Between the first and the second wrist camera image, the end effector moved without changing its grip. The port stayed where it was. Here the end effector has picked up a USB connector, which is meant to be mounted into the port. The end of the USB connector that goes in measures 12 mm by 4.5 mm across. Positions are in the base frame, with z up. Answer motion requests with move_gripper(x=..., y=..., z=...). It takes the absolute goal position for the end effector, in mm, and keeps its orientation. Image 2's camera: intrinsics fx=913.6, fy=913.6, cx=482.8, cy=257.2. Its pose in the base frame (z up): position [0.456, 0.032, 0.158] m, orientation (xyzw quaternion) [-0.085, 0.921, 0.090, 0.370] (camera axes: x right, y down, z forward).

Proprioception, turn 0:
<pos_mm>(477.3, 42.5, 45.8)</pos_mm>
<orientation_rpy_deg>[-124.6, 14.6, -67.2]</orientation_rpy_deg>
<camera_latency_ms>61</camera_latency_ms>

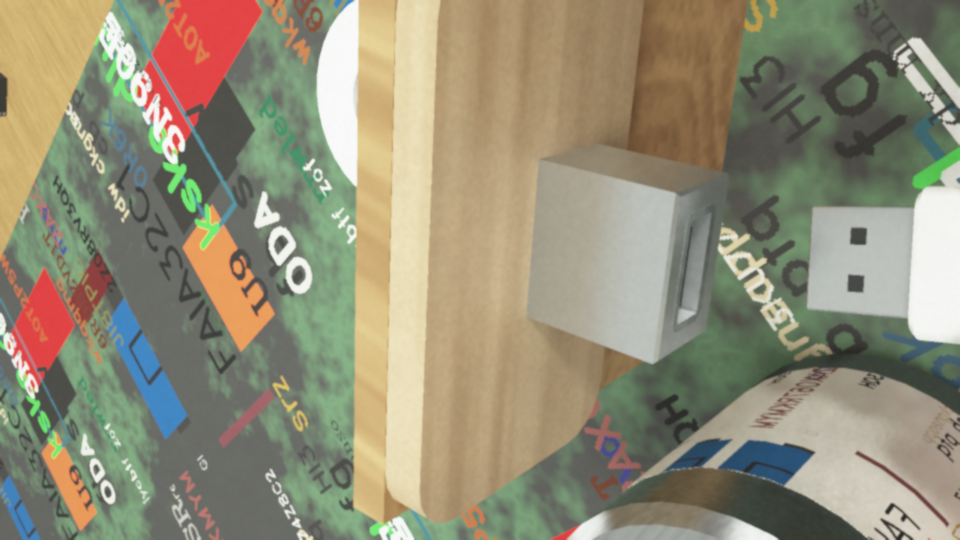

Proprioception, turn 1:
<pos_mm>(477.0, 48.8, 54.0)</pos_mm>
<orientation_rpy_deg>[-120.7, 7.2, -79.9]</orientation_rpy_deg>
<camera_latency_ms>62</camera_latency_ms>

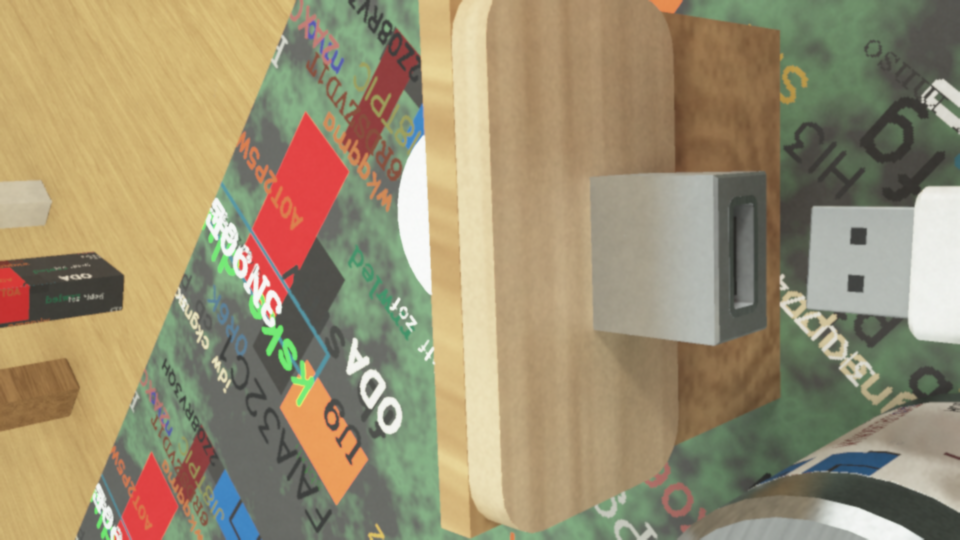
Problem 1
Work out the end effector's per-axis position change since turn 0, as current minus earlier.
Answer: (-0.3, 6.3, 8.2)
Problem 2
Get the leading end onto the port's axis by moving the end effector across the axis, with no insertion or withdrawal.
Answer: move_gripper(x=477.0, y=48.6, z=56.9)
